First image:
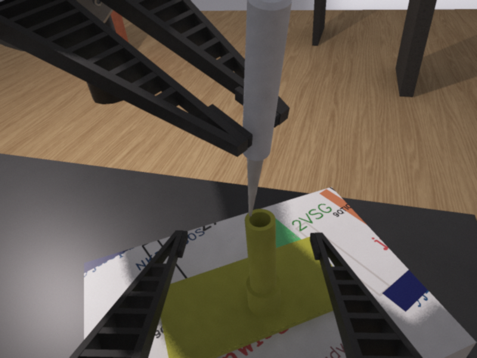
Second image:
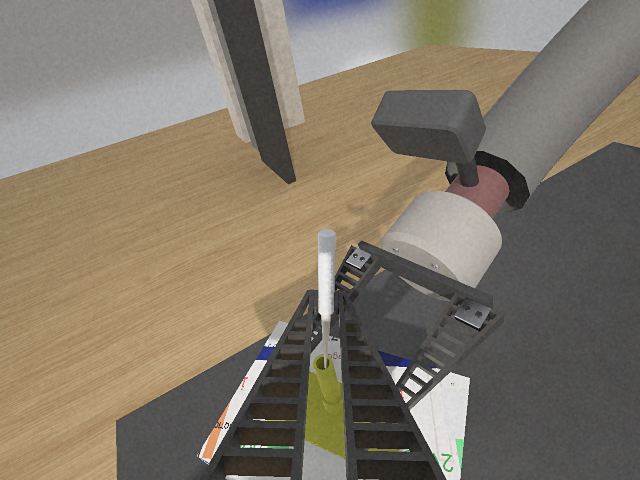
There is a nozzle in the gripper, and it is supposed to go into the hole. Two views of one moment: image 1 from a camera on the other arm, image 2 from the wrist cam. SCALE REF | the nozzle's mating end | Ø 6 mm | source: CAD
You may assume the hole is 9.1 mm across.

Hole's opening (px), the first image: (260, 219)
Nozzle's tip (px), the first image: (250, 215)
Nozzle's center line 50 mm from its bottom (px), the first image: (257, 137)
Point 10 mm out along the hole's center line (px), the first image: (259, 201)
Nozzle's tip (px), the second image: (325, 367)
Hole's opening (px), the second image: (322, 363)
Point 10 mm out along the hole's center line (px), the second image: (320, 355)
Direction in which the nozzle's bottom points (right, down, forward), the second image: [0.00, 0.92, 0.40]
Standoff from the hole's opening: 1.3 mm
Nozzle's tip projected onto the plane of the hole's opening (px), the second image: (325, 368)
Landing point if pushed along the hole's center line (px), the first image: (250, 217)
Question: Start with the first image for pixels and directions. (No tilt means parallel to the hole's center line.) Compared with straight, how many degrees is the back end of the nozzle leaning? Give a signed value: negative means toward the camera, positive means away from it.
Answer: -18°
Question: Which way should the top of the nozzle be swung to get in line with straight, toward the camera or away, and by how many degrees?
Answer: Away from the camera, 18°
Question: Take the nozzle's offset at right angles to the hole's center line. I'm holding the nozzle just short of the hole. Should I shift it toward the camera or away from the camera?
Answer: I should shift it toward the camera.
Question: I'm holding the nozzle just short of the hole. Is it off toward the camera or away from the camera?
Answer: It's off away from the camera.
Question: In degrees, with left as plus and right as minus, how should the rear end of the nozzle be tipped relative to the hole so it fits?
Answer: +5°
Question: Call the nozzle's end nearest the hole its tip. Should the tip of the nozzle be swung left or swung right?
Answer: It should be swung right.
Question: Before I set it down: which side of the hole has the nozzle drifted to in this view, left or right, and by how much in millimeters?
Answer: Left, 4.0 millimeters
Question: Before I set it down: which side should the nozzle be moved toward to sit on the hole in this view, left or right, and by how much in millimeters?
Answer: Right, 4.0 millimeters
